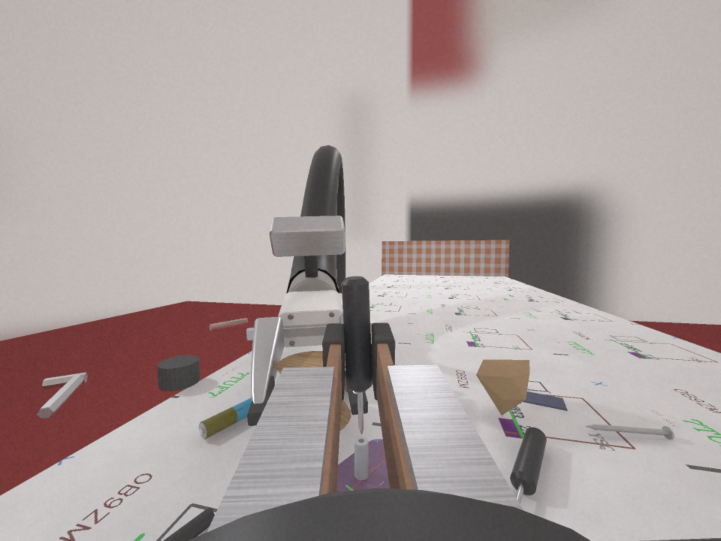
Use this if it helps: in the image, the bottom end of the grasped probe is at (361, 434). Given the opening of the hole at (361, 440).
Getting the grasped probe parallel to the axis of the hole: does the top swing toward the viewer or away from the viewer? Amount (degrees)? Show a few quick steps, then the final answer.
If it were straight, the grasped probe would be seen about 56° from end-on
It's seen about 51° from end-on
Its top leans 56 - 51 = 5° toward the viewer, so its tip points away from the viewer
Answer: 5 degrees away
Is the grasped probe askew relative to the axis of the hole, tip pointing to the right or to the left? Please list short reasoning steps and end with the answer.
Tip at (361, 434)
50 mm back along its center line: (356, 323)
If it were straight, that would be at (361, 320)
The difference has a component of 4.3 px to the left
At about 2.43 px/mm, that's 4.3 / 2.43 = 1.8 mm
Its top leans asin(1.8 / 50) = 2° that way, so its tip points to the right
Answer: right
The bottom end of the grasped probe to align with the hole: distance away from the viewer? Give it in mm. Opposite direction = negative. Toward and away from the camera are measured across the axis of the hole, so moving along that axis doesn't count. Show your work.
Tip at (361, 434), hole at (361, 440)
Gap along the axis ≈ 7.4 mm
Pushed straight in, it lands at (361, 450)
Its miss has a component of 10.1 px toward the viewer
Scale that way ≈ 1.52 px/mm
Offset = 10.1 / 1.52 = 6.6 mm
Answer: +6.6
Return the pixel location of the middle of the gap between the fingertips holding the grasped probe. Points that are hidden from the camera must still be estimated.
(358, 349)
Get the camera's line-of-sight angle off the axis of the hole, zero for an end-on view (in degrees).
55
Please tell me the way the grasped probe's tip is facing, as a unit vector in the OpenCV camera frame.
[0.04, 0.99, 0.16]
